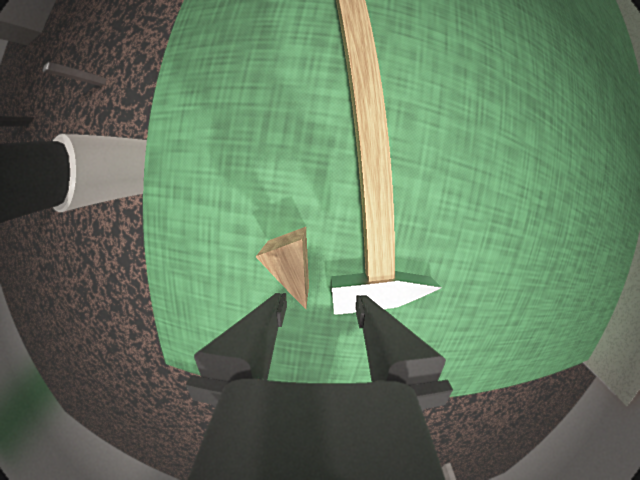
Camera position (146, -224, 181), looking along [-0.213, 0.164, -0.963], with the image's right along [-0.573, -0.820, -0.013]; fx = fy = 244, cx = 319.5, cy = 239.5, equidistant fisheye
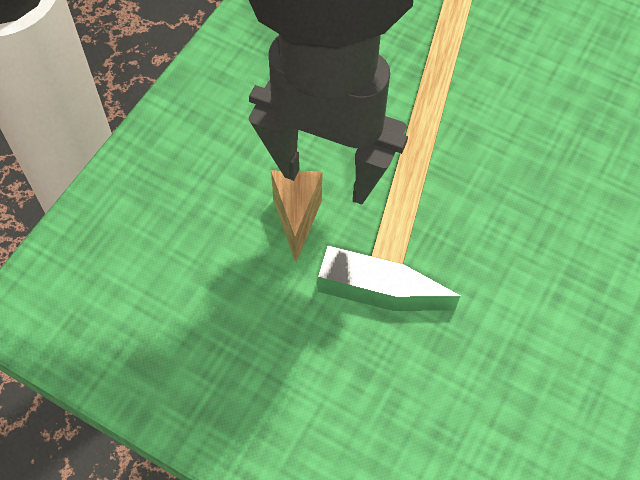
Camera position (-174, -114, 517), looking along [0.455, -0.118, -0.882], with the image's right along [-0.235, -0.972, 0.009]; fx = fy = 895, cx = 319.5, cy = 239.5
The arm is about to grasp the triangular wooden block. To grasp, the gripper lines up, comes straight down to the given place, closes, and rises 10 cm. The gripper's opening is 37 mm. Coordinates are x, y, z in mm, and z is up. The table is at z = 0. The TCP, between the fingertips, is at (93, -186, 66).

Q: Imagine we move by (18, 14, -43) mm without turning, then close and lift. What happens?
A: It's held firmly, and lifts cleanly.

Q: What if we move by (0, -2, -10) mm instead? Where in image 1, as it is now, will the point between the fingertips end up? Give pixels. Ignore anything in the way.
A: (324, 289)

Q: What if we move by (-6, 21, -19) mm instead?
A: (298, 308)

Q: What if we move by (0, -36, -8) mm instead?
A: (375, 259)
